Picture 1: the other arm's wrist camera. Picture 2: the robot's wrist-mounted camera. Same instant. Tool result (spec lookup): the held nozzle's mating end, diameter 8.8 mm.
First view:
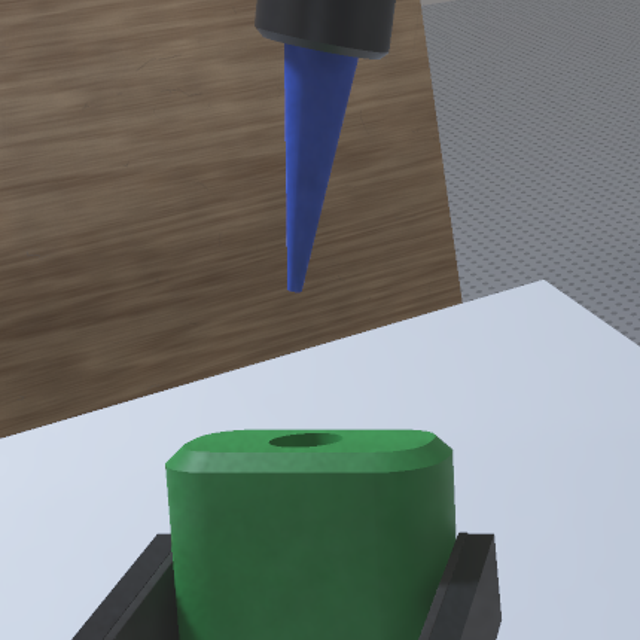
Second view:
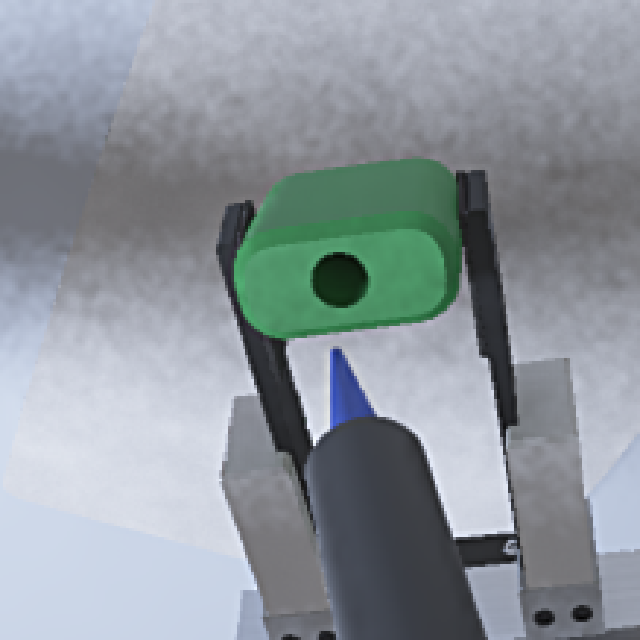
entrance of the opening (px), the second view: [339, 280]
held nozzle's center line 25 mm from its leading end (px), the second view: [359, 442]
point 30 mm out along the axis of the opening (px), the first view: [292, 214]
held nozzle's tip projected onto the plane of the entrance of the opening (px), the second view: [349, 301]
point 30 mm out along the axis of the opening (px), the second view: [318, 357]
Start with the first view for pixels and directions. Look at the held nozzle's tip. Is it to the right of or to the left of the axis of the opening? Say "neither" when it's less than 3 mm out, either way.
neither
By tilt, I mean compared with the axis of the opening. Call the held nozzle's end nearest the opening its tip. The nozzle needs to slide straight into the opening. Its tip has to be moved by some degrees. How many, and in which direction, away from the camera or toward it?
10 degrees, toward the camera.
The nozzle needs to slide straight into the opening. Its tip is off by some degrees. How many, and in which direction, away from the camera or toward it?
10 degrees, away from the camera.
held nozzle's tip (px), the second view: [336, 352]
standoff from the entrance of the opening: 20.4 mm
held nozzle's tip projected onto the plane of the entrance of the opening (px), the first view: [304, 445]
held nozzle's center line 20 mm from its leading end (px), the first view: [312, 134]
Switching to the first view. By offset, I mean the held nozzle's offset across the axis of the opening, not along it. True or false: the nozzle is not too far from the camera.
True
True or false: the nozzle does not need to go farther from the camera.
False
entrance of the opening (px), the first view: [306, 440]
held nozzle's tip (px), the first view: [294, 290]
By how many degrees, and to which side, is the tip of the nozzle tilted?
9° to the left
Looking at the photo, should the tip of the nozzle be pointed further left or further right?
It should be pointed further right.
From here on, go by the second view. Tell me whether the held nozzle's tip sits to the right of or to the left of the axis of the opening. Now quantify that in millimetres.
2.3 mm right
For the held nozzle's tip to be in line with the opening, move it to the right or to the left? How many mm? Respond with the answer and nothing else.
2.3 mm left
